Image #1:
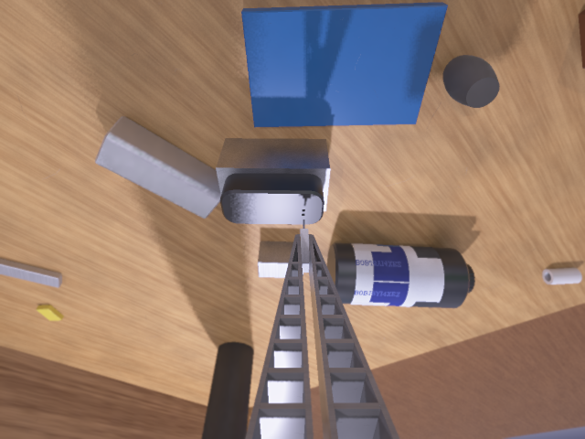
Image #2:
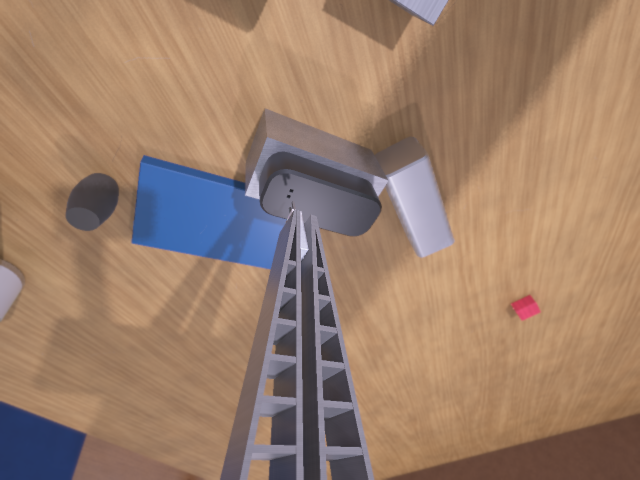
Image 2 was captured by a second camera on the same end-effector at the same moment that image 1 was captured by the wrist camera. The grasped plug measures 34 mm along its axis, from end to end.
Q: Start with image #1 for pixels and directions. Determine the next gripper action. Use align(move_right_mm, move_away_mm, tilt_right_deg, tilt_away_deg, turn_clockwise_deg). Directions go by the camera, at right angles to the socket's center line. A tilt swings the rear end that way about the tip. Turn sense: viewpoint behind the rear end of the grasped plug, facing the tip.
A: align(0.0, 0.2, 0, 0, 0)
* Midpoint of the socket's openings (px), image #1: [303, 212]
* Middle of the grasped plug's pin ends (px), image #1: [303, 222]
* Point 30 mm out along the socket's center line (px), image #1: [304, 248]
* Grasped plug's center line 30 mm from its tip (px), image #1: [304, 261]
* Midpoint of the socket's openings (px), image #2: [289, 193]
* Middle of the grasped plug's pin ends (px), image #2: [291, 205]
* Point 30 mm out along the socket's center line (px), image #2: [296, 233]
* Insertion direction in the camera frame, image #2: [-0.14, -0.66, 0.73]
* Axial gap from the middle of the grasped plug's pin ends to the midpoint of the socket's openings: 9.1 mm
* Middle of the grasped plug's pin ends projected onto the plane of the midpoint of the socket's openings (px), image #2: [289, 194]
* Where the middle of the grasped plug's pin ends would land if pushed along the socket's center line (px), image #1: [303, 212]

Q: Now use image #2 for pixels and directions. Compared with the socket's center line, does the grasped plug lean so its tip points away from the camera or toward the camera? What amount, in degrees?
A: Unclear from this view: somewhere between 13 deg toward and 19 deg away. I'd look again from closer, or from another side.
